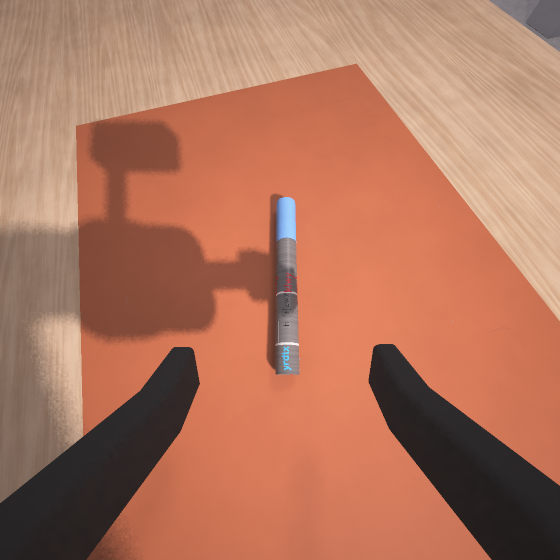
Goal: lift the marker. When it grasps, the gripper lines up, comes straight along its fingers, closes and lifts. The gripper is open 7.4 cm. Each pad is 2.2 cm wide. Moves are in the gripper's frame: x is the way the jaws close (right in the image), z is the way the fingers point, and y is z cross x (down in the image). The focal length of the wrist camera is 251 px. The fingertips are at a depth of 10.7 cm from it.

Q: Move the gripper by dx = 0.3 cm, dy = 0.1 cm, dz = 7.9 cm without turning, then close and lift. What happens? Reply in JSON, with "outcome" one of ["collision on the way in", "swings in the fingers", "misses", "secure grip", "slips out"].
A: {"outcome": "secure grip"}

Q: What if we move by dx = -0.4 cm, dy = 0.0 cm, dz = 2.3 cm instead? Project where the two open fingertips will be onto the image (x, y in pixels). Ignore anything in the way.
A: [202, 336] and [347, 334]

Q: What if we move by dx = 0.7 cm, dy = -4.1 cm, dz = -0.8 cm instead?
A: [193, 287] and [413, 284]

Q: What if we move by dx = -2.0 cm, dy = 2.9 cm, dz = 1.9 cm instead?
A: [178, 386] and [315, 384]

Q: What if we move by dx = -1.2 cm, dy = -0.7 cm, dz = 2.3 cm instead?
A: [184, 325] and [333, 323]
